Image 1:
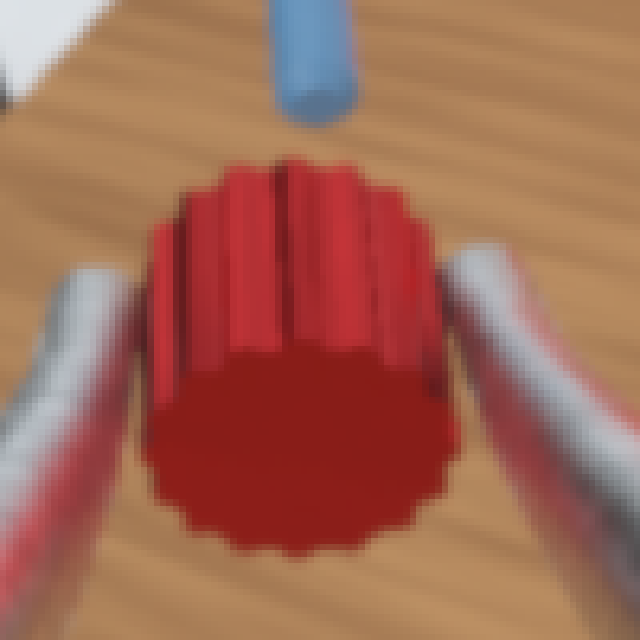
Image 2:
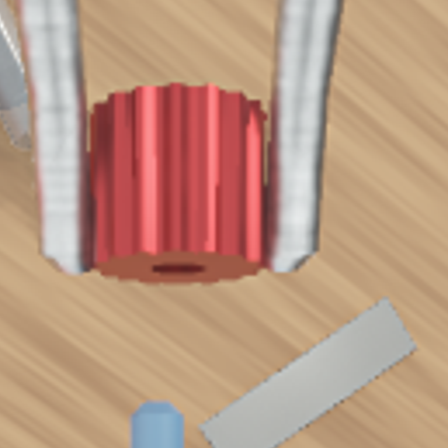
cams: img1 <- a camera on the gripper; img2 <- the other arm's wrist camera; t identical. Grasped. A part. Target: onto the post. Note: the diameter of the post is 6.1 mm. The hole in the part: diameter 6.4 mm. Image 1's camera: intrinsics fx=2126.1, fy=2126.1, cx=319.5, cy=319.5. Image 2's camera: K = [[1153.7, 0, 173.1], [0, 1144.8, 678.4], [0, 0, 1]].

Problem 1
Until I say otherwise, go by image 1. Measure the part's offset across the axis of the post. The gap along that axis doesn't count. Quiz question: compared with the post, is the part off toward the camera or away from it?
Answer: Away from it

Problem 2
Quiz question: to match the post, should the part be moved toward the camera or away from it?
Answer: Toward it

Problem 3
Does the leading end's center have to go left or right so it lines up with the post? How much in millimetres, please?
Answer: right, 3 mm
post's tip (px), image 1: (318, 106)
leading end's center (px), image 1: (291, 271)
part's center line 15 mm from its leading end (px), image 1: (300, 435)
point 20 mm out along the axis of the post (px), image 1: (336, 297)
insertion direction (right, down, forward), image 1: [-0.06, -0.69, 0.73]
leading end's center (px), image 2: (178, 269)
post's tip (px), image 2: (156, 403)
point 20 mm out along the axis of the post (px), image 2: (153, 220)
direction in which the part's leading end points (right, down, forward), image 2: [0.00, 0.99, 0.15]
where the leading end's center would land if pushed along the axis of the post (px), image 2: (179, 404)
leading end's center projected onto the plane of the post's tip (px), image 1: (281, 129)

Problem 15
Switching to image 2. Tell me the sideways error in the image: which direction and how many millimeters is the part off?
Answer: Right, 3 mm

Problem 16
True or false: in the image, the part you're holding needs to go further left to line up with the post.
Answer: True
